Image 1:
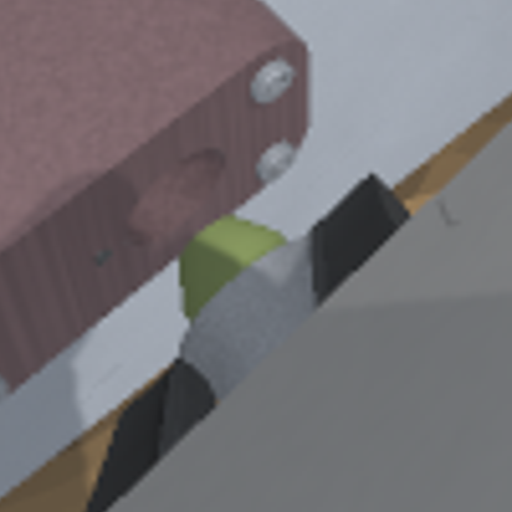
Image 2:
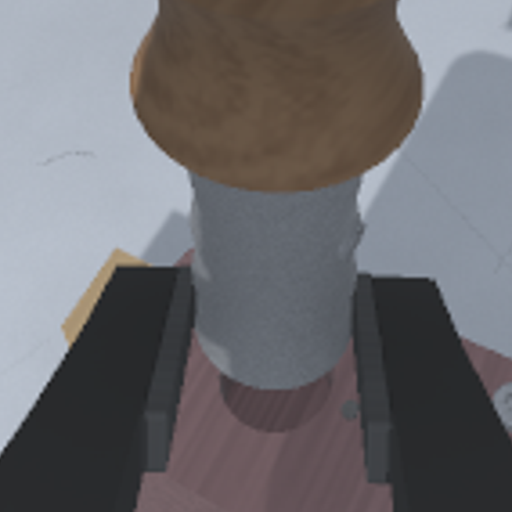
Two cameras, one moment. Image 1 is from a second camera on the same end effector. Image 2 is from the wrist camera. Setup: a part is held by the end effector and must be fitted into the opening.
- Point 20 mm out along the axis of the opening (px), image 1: [304, 339]
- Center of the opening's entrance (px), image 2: [275, 374]

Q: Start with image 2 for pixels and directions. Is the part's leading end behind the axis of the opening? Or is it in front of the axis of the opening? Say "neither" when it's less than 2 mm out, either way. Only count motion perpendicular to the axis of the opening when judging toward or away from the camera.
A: neither
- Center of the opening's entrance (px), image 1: [176, 197]
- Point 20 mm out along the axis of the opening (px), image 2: [261, 263]
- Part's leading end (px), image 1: [207, 240]
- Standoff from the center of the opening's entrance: 6 mm
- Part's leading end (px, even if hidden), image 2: [273, 353]
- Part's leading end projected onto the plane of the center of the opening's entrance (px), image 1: [168, 197]
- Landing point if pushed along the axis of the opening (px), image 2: [277, 386]

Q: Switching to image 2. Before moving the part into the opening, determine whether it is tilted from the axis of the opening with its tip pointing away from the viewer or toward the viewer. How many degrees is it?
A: 1 degree toward

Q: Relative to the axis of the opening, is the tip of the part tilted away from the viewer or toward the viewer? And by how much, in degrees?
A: 1 degree toward
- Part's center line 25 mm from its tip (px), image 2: [275, 198]

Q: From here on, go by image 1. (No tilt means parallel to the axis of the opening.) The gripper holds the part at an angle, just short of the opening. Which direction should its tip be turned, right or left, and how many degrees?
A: Left, 4 degrees

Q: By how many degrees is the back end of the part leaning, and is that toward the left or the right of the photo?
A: 4°, toward the left.

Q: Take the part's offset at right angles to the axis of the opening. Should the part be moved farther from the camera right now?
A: Yes

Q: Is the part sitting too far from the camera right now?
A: No

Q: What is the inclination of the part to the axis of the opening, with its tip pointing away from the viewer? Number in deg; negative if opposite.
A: -3
